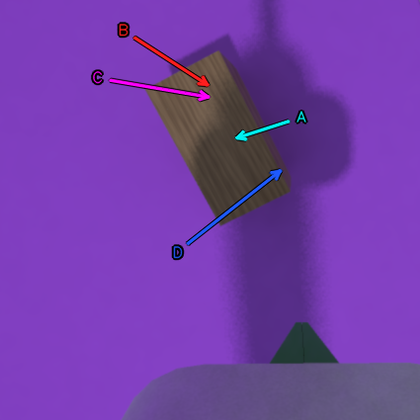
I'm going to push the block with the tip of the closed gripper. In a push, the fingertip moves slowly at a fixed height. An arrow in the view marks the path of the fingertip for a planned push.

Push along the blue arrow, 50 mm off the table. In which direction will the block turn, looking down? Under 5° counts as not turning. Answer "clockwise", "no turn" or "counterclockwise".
counterclockwise

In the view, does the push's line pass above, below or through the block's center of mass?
Below it

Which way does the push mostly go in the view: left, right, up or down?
right
